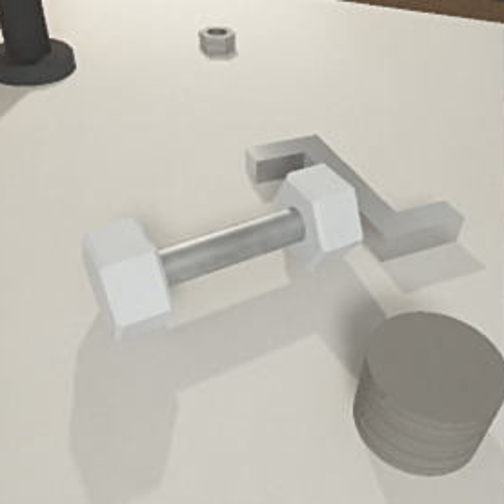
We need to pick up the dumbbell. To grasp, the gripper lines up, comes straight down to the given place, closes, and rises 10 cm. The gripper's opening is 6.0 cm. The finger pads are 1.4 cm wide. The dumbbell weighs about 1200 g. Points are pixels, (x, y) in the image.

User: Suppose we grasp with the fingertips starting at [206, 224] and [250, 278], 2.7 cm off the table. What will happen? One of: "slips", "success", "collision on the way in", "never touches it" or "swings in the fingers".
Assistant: success
